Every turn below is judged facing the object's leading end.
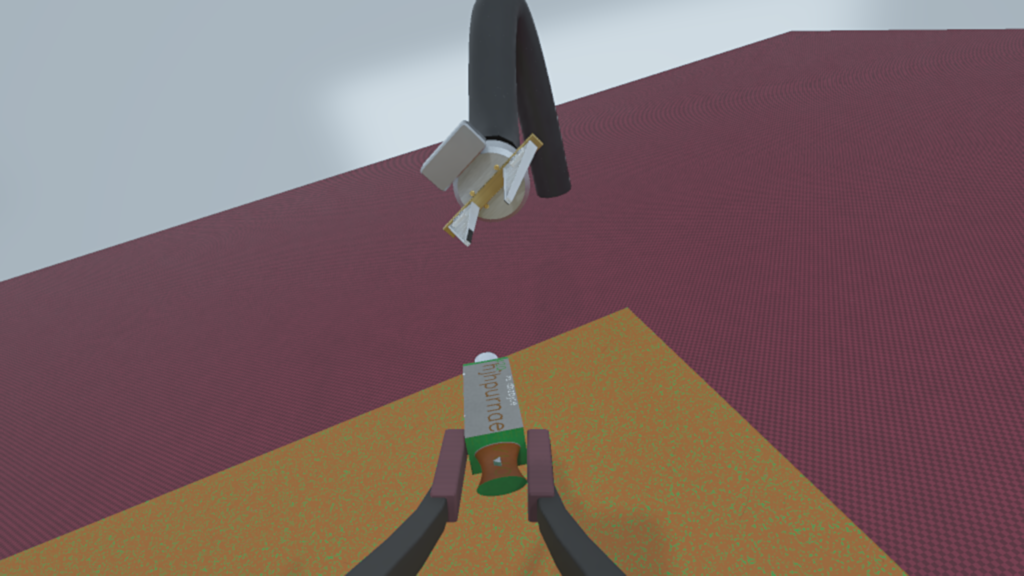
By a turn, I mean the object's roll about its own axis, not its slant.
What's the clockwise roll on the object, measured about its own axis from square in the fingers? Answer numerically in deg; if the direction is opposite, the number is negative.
7.6
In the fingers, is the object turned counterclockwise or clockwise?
Clockwise
